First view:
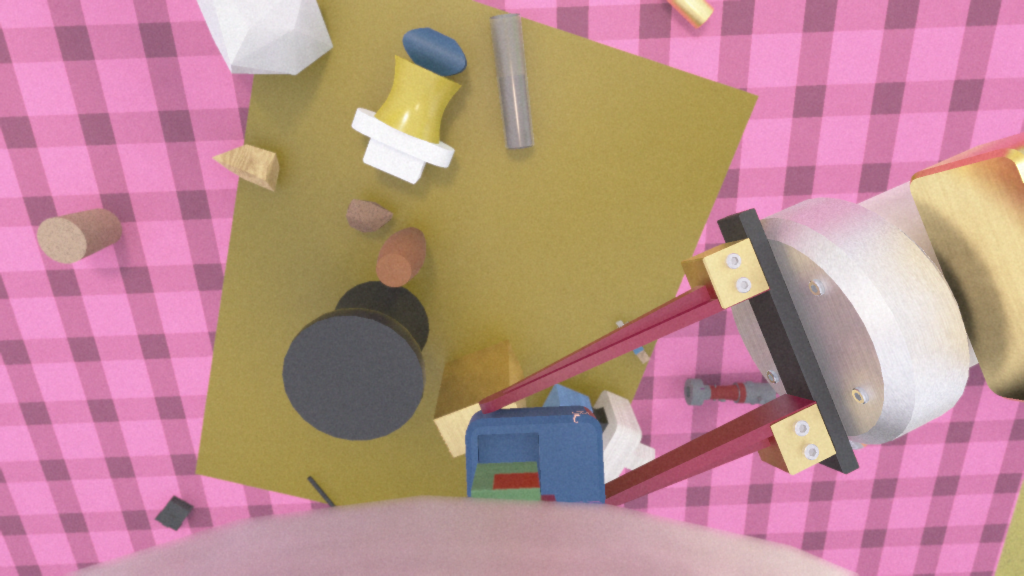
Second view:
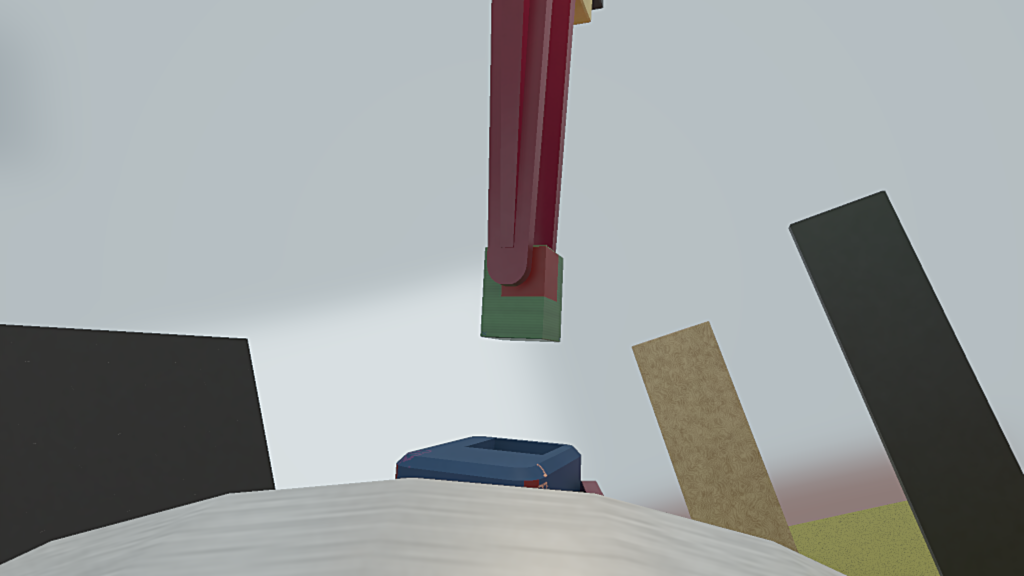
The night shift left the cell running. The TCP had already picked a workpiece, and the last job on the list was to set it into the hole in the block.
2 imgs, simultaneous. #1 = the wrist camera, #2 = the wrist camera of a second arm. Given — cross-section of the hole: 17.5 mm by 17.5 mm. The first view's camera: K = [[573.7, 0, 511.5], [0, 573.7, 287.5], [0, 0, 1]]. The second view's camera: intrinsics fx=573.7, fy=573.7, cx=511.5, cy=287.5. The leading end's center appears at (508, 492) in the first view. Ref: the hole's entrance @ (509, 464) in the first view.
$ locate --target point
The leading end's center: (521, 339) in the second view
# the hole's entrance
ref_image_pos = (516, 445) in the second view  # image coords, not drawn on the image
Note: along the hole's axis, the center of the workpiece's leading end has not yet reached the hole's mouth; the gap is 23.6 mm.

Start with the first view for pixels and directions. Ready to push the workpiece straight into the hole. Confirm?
Yes. It's lined up and straight, so push it straight in.
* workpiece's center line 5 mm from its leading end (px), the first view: (507, 499)
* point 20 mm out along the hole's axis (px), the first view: (508, 487)
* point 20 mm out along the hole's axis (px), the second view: (520, 355)
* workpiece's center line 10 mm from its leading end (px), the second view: (523, 296)
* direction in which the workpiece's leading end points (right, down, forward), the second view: [-0.05, 0.99, -0.13]
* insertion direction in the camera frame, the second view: [-0.05, 0.99, -0.13]
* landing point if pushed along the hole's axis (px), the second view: (516, 445)
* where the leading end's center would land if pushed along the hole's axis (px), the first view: (509, 464)
